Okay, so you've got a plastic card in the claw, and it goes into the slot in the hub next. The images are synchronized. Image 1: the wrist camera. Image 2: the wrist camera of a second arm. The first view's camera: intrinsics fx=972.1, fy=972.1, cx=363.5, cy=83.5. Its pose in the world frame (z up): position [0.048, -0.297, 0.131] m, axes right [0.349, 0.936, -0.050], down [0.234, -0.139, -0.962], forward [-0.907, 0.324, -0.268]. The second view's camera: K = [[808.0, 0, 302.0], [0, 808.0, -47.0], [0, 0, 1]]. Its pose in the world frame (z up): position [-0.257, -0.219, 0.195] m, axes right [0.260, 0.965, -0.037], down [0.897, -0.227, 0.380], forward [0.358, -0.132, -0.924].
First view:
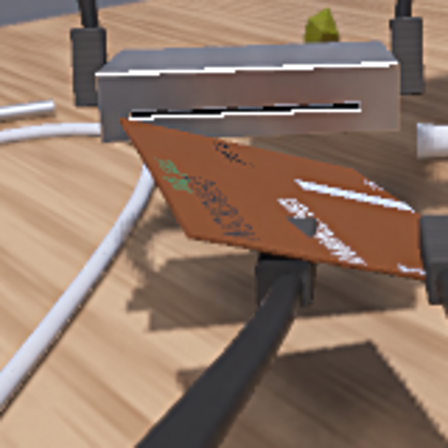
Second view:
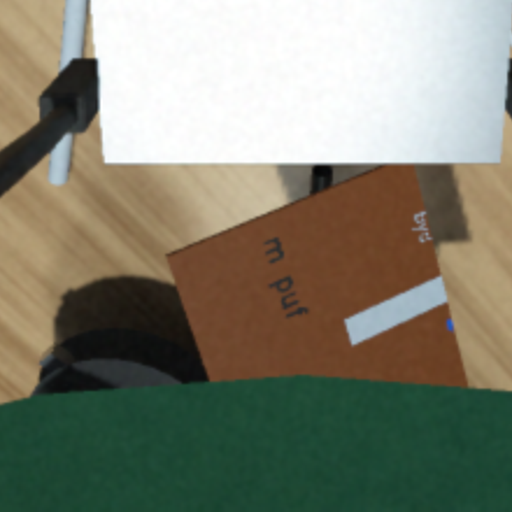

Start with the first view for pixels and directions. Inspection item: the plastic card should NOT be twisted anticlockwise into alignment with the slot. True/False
False
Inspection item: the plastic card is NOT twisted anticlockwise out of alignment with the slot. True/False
True
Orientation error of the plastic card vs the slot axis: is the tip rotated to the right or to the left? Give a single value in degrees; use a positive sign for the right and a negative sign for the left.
-14
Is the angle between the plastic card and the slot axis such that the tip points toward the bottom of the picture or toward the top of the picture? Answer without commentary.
down
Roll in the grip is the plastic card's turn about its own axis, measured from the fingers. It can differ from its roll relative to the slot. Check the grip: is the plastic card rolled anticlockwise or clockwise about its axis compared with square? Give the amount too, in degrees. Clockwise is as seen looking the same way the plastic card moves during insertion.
18° clockwise
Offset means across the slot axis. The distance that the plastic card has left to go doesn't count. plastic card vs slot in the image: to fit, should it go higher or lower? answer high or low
high
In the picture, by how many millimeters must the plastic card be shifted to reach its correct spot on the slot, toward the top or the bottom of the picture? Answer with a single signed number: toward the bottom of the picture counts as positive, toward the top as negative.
-4.3 mm
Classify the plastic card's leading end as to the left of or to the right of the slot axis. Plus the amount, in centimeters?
0.09 cm left
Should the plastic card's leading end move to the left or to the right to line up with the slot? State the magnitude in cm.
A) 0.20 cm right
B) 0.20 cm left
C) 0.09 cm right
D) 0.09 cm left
C
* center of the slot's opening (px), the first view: (246, 110)
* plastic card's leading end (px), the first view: (241, 146)
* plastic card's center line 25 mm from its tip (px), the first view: (268, 171)
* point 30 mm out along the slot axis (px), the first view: (242, 139)
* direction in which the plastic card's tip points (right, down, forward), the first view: [-0.34, -0.14, 0.93]
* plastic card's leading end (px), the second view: (292, 202)
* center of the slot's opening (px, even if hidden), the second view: (297, 136)
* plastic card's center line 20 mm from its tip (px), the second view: (316, 283)
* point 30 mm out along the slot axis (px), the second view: (297, 267)
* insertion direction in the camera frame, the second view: [0.00, -0.95, -0.30]
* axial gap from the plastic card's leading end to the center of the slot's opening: 1.76 cm
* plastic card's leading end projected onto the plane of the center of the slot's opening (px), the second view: (292, 125)
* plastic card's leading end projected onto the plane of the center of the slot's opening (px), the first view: (243, 128)
